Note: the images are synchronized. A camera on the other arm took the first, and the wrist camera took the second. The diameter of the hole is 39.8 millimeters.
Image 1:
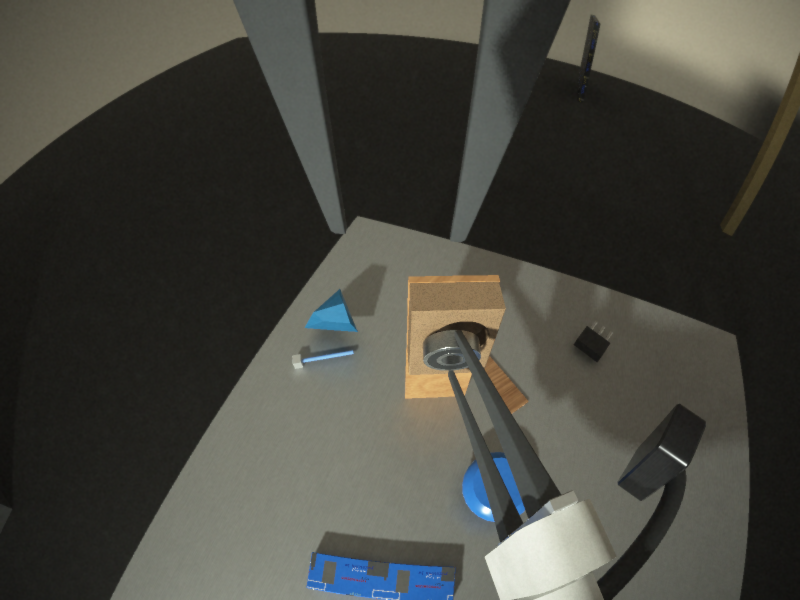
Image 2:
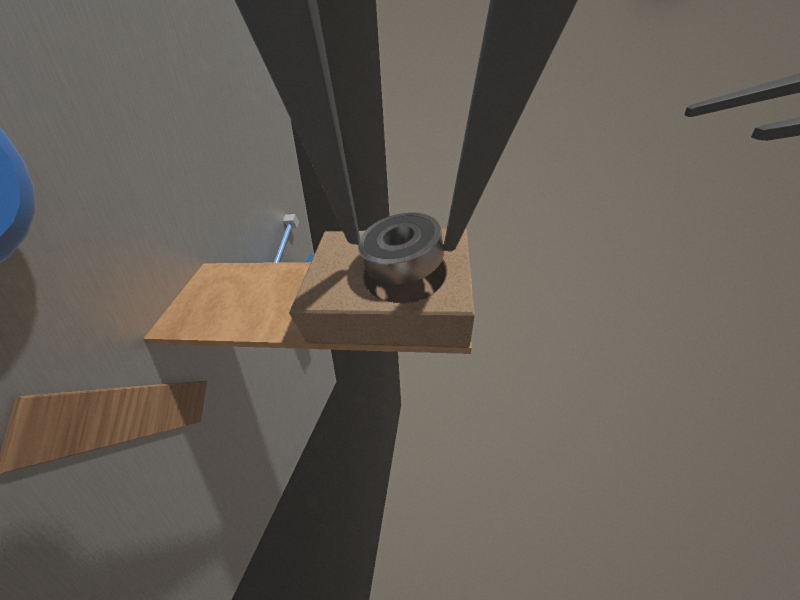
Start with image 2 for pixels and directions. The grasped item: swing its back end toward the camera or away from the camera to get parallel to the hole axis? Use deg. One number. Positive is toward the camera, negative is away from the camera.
2
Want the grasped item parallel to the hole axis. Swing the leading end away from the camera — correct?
Yes
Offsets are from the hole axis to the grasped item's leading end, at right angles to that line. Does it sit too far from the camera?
Yes.
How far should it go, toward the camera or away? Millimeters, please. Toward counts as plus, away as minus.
+7.3 mm
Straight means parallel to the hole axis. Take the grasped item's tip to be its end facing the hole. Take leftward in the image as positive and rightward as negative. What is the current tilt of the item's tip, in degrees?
-7°
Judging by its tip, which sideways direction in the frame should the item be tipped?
Left
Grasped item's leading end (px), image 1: (451, 343)
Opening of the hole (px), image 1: (460, 338)
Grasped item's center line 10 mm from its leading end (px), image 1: (452, 356)
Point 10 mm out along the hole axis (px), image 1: (462, 351)
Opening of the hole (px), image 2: (404, 271)
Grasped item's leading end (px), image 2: (404, 256)
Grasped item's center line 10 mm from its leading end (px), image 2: (399, 239)
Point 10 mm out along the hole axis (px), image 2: (402, 255)
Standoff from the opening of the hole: 3.2 mm
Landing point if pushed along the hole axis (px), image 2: (404, 261)
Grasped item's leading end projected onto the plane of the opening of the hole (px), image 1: (450, 339)
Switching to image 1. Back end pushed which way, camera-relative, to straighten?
Toward the camera.
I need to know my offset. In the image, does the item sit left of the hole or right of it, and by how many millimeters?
Left of it, 7.3 mm
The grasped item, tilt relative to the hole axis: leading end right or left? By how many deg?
Right, 3°
